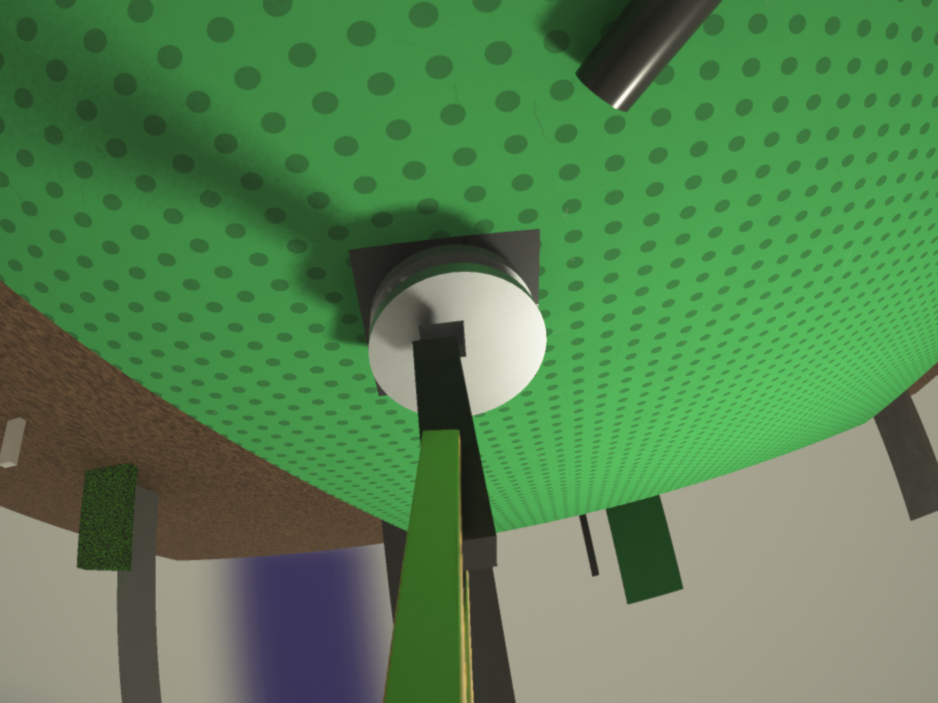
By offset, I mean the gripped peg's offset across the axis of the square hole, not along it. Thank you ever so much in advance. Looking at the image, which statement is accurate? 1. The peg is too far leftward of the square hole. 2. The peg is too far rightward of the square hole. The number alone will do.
1
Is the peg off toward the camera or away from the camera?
away from the camera
